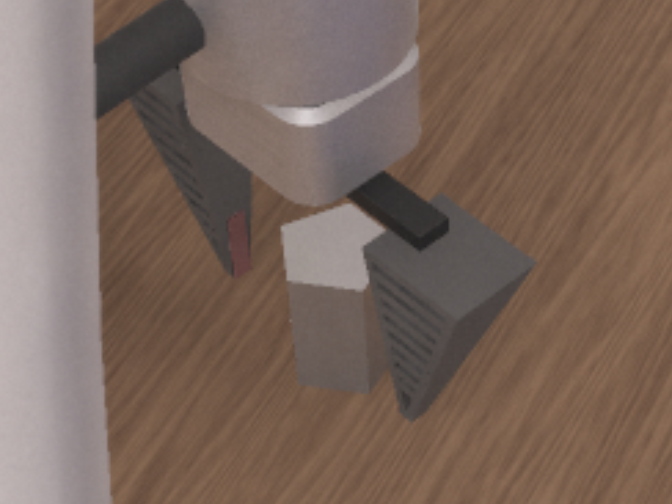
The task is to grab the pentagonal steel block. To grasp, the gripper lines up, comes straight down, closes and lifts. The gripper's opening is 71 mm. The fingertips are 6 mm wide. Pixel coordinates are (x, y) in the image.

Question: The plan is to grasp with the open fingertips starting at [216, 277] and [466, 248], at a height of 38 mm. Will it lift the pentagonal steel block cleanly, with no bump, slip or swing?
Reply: Yes.
